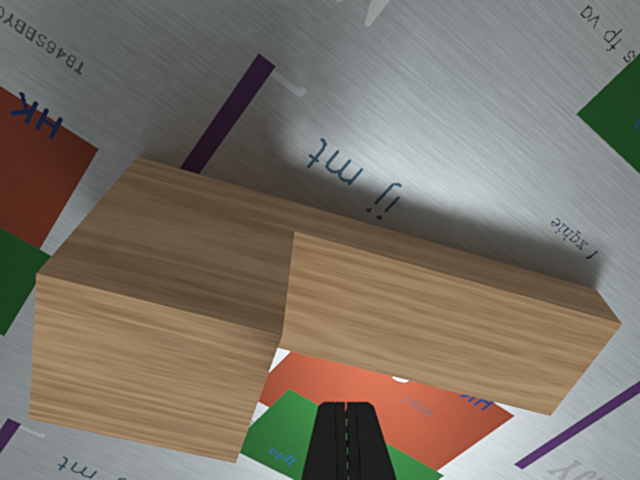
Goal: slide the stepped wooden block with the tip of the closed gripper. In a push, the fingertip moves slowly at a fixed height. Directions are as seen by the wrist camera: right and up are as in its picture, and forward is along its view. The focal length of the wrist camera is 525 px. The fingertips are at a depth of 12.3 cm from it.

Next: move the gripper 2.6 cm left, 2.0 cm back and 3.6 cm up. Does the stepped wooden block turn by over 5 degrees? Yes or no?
Yes

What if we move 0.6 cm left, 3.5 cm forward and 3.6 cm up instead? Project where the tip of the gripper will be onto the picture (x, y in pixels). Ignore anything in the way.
(320, 250)

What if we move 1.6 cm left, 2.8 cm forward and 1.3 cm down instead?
(284, 421)

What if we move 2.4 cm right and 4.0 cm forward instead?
(418, 366)

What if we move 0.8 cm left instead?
(310, 407)

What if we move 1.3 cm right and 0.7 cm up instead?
(400, 379)
